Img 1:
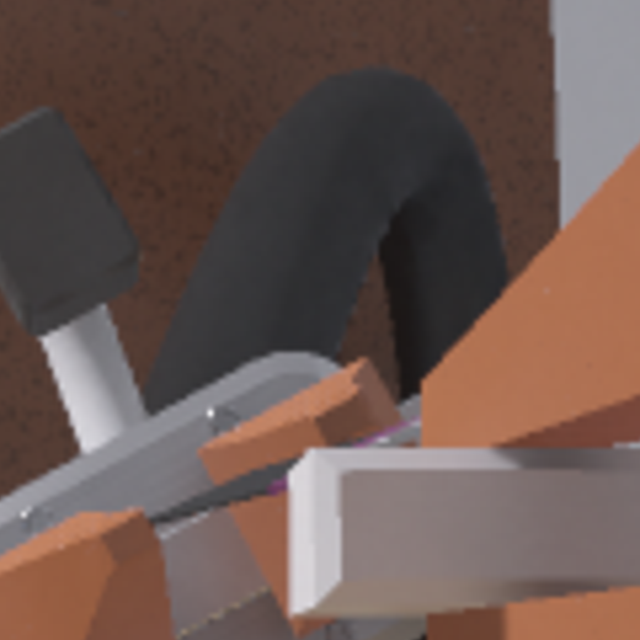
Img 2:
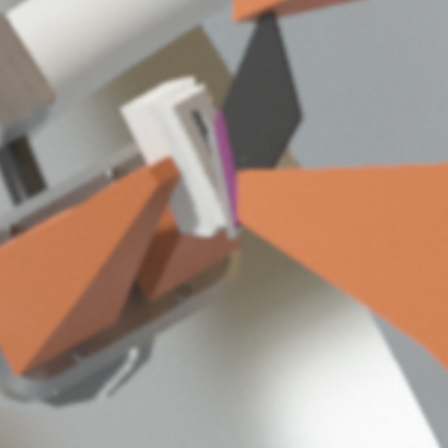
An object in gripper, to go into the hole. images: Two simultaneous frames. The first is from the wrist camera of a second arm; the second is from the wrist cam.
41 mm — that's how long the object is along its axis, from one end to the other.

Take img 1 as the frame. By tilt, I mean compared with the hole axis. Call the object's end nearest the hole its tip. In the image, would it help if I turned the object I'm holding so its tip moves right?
No

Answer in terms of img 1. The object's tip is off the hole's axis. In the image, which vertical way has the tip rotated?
Up

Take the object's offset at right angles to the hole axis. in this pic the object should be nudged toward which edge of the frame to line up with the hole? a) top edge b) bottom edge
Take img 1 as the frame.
b

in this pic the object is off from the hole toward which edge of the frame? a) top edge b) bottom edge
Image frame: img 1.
a
